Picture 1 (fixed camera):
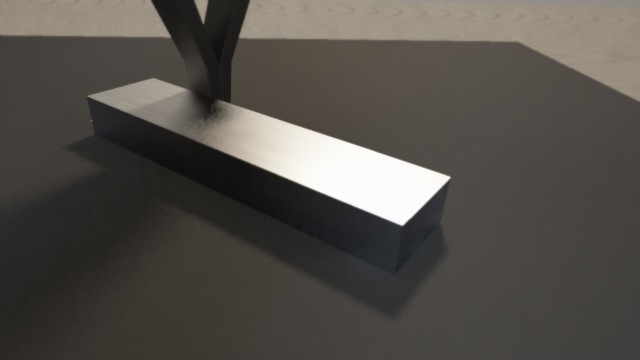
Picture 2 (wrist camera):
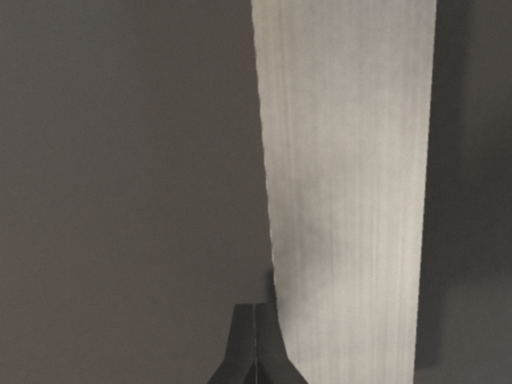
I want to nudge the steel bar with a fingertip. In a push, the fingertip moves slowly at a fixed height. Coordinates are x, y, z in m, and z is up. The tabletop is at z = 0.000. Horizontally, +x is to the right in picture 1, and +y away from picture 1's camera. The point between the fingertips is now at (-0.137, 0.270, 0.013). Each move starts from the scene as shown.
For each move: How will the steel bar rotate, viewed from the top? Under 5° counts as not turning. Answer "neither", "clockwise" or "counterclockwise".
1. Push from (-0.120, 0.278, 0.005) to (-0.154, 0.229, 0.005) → counterclockwise
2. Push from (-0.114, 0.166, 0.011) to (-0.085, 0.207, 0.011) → counterclockwise
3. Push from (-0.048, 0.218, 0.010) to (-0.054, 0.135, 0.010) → clockwise
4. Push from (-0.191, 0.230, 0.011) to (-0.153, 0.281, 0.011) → clockwise
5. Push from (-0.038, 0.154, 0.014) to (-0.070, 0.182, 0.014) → neither
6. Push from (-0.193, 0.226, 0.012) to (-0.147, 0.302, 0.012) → clockwise
